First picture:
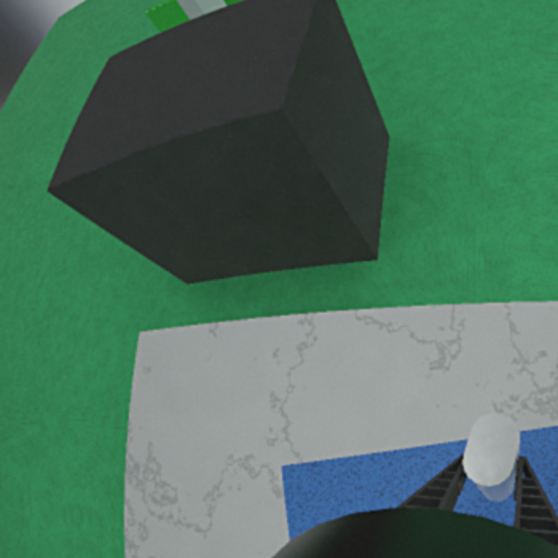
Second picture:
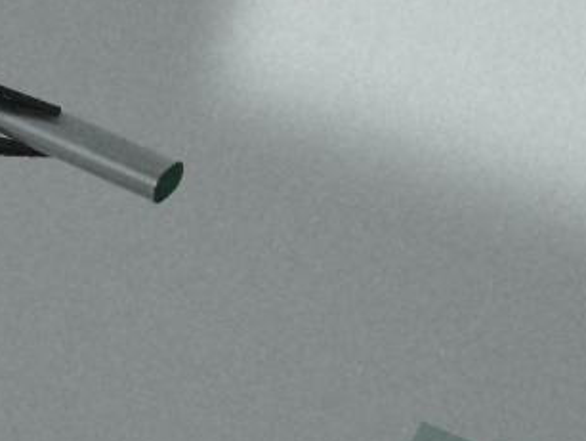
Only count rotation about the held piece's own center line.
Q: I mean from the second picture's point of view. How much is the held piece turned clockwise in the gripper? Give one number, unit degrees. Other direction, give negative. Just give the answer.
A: -10.1
